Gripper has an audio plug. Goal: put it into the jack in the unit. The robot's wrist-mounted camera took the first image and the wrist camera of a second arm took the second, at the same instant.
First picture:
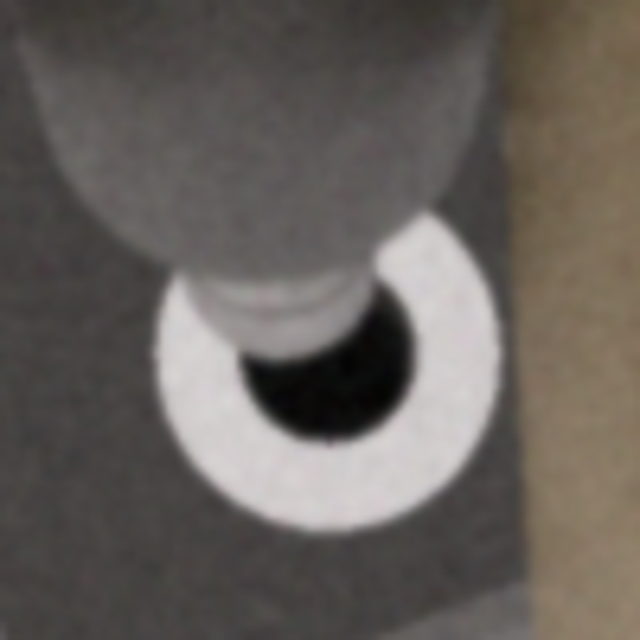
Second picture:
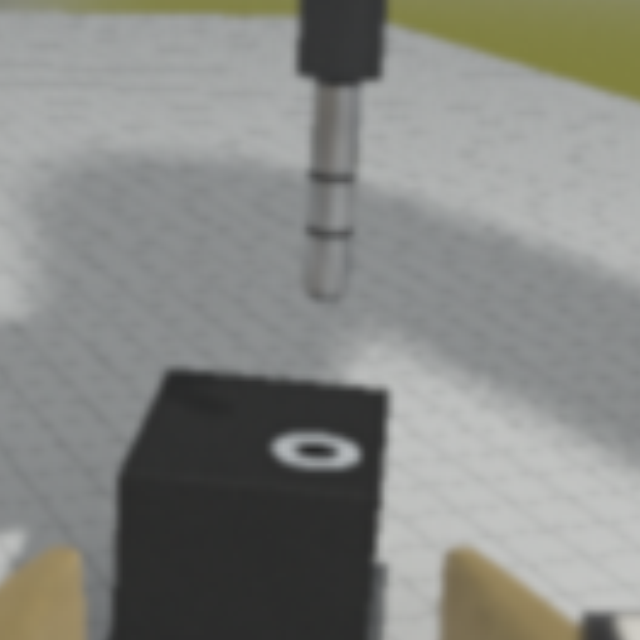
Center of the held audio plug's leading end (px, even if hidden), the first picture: [278, 259]
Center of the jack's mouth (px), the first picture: [328, 352]
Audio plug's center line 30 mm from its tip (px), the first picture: [260, 59]
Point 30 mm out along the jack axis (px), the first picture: [338, 224]
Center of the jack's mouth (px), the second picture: [316, 451]
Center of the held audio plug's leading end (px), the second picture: [325, 296]
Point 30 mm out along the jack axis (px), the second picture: [334, 247]
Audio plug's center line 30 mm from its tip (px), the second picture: [338, 75]
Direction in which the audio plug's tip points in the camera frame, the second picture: [-0.04, 0.93, 0.37]
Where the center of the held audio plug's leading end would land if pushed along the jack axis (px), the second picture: [311, 455]
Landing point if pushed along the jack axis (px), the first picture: [278, 354]
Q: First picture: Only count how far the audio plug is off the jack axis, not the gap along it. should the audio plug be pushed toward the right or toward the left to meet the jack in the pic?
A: toward the right
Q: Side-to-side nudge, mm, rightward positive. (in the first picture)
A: 2 mm
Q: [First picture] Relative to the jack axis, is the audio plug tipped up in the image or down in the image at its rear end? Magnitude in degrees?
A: Up, 1°
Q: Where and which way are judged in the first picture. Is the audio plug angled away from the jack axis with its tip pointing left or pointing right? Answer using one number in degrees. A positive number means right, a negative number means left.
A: 1
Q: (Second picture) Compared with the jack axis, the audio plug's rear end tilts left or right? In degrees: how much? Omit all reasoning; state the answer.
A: Left, 1°
